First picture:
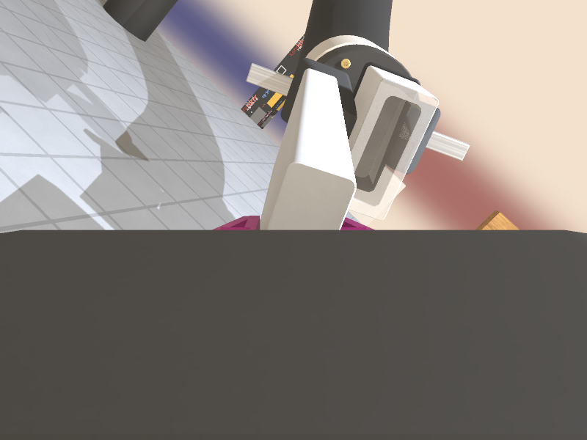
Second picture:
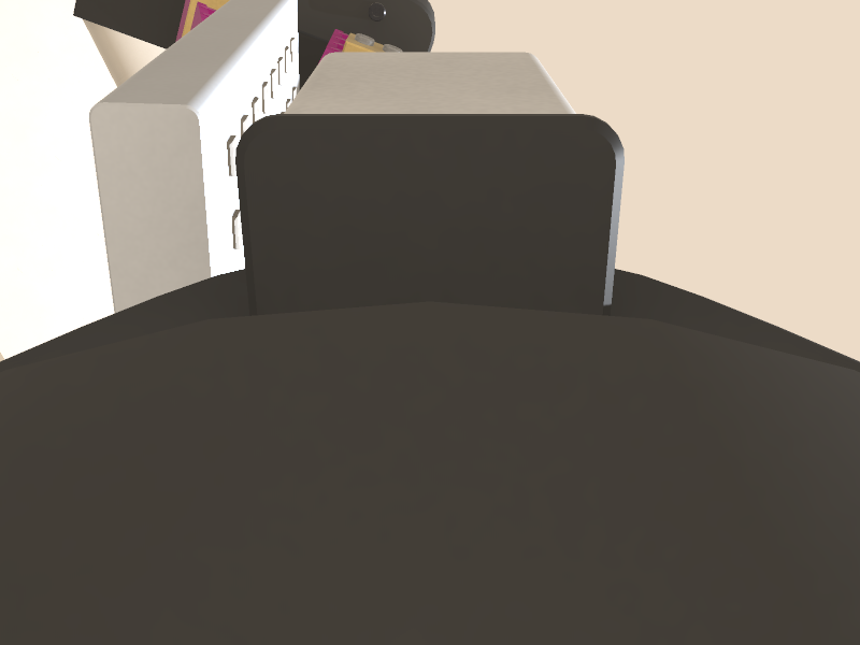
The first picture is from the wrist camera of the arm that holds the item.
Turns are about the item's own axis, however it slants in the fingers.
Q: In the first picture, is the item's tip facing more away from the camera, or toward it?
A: Away

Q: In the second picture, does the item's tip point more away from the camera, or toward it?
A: Toward

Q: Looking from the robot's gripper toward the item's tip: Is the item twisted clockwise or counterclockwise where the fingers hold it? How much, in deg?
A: 18 deg clockwise

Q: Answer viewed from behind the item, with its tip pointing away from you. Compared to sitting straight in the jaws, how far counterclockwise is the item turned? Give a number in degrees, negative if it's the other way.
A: -18

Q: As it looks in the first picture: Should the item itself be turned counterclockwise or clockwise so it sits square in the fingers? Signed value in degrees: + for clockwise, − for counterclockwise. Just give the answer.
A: -18

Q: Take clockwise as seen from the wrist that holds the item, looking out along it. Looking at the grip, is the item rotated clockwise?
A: Yes
